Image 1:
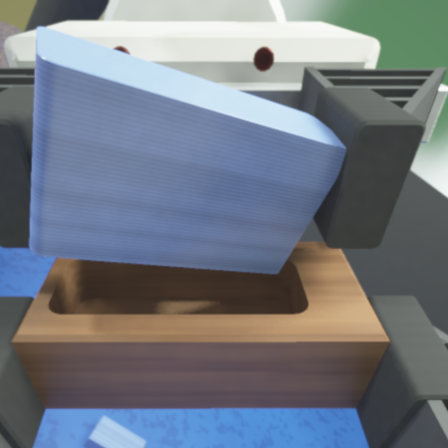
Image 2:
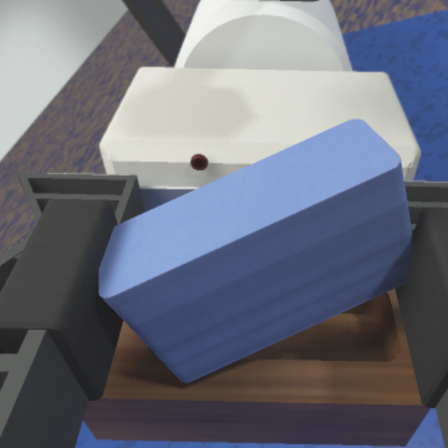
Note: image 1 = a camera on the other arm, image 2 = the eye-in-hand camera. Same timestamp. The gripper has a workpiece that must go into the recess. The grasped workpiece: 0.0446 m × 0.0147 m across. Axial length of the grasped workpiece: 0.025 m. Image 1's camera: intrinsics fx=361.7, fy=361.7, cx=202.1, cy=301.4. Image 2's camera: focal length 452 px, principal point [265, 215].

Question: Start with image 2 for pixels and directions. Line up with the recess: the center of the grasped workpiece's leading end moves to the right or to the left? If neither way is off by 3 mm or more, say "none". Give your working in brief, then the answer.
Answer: Leading end at [288, 299], recess at [274, 318]
Gap along the axis ≈ 8.7 mm
Pushed straight in, it lands at [285, 325]
Its miss has a component of 12.0 px to the right
Scale that way ≈ 5.15 px/mm
Offset = 12.0 / 5.15 = 2.3 mm
Answer: none
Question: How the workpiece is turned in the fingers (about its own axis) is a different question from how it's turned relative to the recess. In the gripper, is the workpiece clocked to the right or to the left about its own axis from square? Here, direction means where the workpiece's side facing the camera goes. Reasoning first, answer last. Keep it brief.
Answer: Across its leading end, its midline runs from [174, 351] to [400, 247]
Square in the fingers, that would run from [175, 319] to [415, 276]
So it's rolled about 18° to the right
Answer: Right
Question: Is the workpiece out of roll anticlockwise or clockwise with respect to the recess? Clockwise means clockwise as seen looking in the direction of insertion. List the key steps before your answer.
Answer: Across its leading end, its midline runs from [174, 351] to [400, 247]
Matched to the recess, that would run from [175, 319] to [415, 276]
So it's rolled about 18° anticlockwise
Answer: Anticlockwise
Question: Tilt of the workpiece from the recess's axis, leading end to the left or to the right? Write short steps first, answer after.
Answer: Leading end at [288, 299]
20 mm back along its center line: [250, 223]
If it were straight, that would be at [294, 220]
The difference has a component of 43.8 px to the left
At about 6.68 px/mm, that's 43.8 / 6.68 = 6.6 mm
Its rear end leans asin(6.6 / 20) = 19° that way, so its leading end points to the right
Answer: Right
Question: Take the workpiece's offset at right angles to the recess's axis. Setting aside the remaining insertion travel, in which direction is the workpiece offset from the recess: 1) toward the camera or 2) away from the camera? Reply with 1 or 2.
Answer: 1
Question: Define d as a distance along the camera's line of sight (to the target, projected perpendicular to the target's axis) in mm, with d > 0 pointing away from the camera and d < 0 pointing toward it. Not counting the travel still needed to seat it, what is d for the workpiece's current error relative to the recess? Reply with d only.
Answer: -1.4
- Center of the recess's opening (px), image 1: [180, 283]
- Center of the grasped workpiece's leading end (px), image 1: [166, 240]
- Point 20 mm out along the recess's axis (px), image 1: [175, 183]
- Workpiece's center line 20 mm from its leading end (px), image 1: [203, 129]
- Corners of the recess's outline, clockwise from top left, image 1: [69, 258], [293, 258], [312, 314], [42, 314]
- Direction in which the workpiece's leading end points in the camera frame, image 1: [-0.33, 0.70, 0.63]
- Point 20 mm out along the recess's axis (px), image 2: [277, 251]
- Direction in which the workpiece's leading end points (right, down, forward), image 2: [0.31, 0.69, 0.65]
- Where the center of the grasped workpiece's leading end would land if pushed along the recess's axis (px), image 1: [169, 278]
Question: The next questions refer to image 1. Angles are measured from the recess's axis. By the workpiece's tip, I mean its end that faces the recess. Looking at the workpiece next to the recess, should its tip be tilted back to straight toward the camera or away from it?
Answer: Its tip should be tilted back toward the camera.
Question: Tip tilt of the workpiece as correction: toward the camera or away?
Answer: As correction, the tip should be tilted 3° toward the camera.
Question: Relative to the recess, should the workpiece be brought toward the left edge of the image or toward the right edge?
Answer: It should be brought toward the right edge.
